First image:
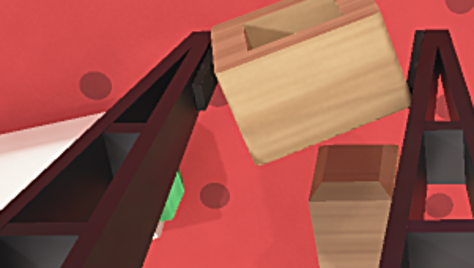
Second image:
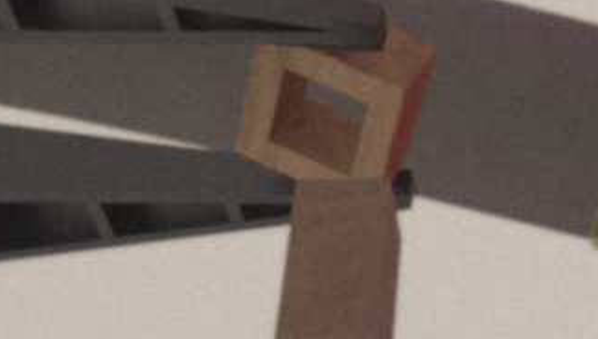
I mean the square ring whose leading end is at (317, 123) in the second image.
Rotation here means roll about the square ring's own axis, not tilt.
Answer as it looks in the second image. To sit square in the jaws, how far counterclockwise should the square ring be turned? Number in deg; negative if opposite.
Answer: 16.5
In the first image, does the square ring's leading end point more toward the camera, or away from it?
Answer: Away
